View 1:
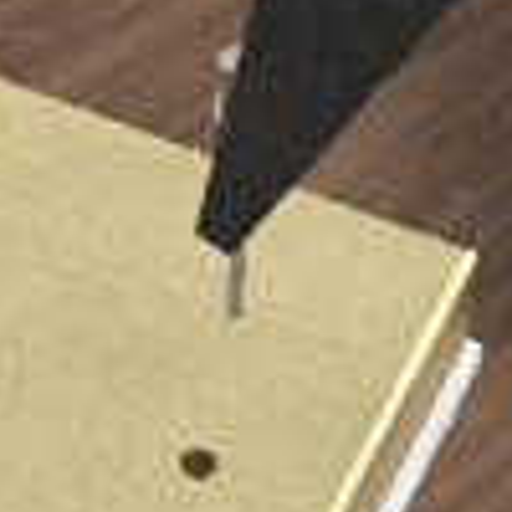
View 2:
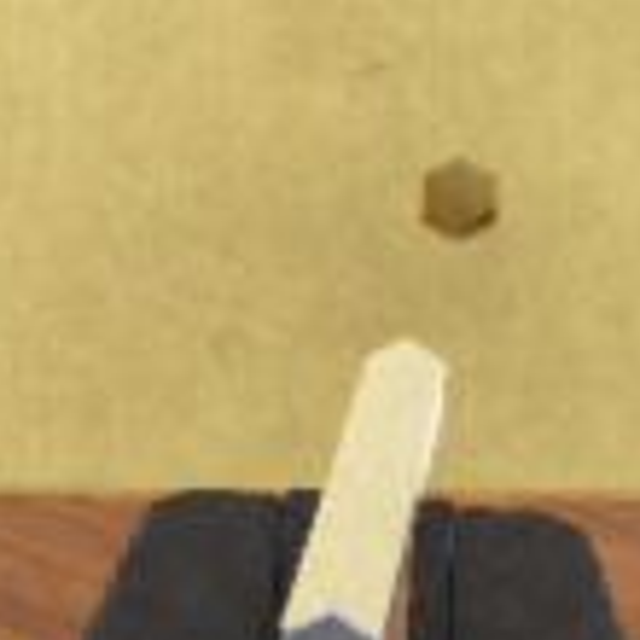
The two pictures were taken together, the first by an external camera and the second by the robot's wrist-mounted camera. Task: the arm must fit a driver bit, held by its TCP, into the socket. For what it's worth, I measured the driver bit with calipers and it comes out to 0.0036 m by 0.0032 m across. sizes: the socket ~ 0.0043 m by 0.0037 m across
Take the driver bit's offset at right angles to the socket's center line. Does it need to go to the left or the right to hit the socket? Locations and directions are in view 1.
left

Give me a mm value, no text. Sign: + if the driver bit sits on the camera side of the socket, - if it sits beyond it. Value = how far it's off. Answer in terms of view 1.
2.4
